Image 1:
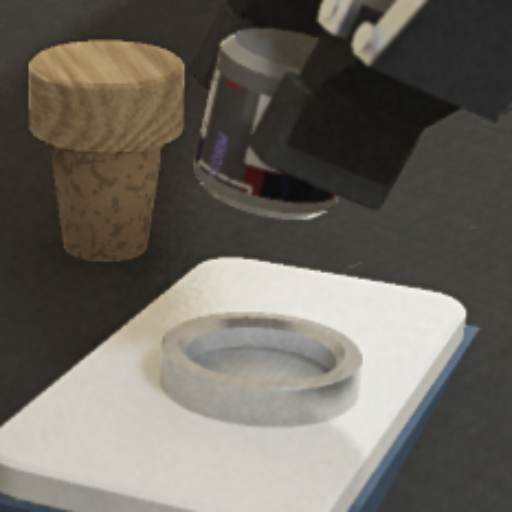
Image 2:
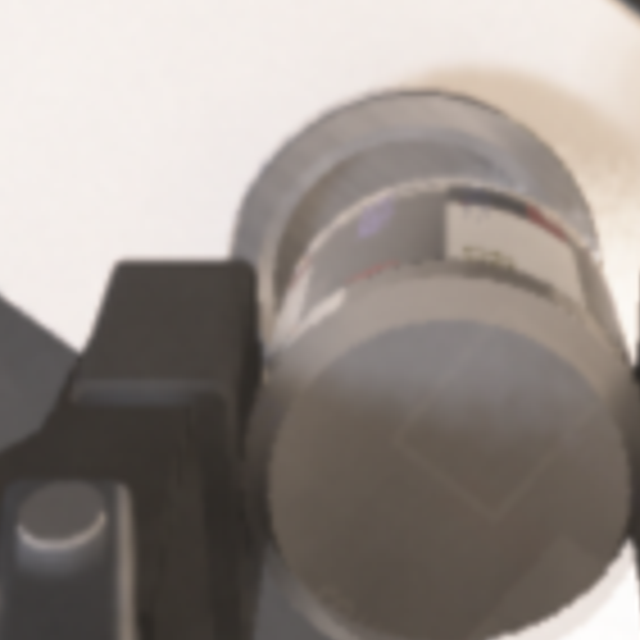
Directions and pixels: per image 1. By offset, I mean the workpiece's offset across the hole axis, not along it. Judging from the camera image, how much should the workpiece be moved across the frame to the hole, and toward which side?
1.7 mm toward the right
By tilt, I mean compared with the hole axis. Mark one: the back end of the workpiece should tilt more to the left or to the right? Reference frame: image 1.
left
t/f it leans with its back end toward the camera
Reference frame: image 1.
true
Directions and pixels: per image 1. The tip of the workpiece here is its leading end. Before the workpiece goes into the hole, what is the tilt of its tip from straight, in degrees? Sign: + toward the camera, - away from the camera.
-3°
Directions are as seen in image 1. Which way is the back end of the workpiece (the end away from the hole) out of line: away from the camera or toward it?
Toward it
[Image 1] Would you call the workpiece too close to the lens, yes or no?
Yes
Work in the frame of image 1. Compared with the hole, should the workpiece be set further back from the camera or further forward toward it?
Further back
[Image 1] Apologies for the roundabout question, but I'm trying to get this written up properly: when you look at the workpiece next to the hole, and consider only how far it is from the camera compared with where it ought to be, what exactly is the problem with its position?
It's too close to the camera
